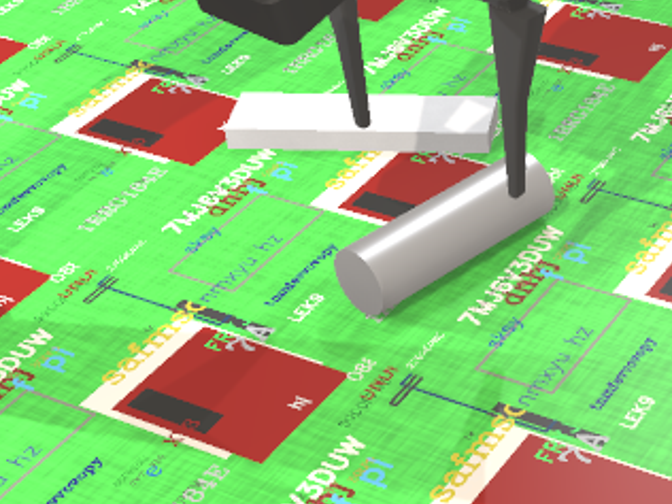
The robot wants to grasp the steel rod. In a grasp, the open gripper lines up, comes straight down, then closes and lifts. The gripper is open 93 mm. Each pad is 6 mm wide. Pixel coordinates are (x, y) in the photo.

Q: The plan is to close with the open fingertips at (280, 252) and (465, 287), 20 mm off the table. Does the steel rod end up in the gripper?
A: No
